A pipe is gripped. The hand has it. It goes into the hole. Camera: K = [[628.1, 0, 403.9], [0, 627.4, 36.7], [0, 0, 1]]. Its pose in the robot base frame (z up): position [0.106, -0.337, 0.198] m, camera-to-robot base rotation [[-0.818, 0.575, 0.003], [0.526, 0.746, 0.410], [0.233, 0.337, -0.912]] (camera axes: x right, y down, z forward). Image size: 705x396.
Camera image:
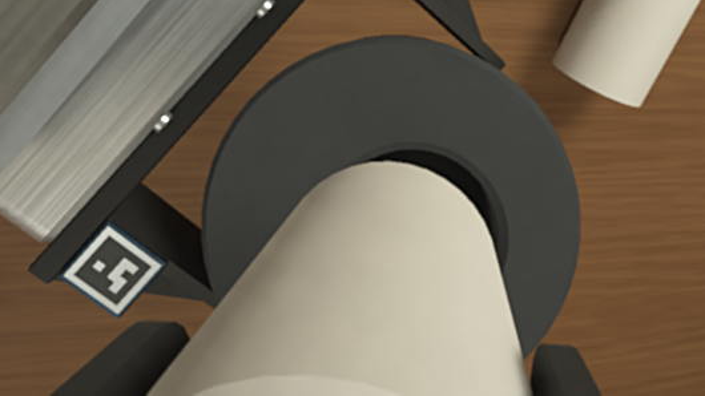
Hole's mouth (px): [411, 239]
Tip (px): [385, 271]
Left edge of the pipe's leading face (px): [276, 269]
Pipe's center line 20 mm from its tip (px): [374, 327]
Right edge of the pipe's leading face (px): [496, 274]
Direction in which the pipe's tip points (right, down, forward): [0.05, -0.01, 1.00]
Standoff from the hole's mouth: 31.3 mm
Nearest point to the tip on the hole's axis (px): [414, 301]
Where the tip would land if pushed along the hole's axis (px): [389, 216]
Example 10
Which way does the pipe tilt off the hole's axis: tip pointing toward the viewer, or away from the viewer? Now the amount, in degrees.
0°
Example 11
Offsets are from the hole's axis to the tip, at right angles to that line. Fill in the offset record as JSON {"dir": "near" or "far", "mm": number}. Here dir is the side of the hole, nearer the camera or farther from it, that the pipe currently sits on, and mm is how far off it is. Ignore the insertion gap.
{"dir": "near", "mm": 5.0}
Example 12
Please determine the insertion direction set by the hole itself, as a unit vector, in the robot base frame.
[0.00, 0.40, -0.92]
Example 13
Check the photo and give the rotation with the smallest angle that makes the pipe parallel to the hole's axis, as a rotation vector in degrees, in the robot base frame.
[-2, -2, -1]
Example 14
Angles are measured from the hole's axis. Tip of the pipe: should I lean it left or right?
Left.
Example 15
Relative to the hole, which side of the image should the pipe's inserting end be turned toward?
Left
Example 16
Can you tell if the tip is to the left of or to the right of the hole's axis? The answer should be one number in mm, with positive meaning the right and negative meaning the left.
-4.8
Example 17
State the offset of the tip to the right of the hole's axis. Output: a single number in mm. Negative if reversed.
-4.8
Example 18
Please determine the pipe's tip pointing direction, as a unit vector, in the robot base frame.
[-0.04, 0.43, -0.90]
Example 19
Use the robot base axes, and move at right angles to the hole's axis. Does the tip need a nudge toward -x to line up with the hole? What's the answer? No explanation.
Yes
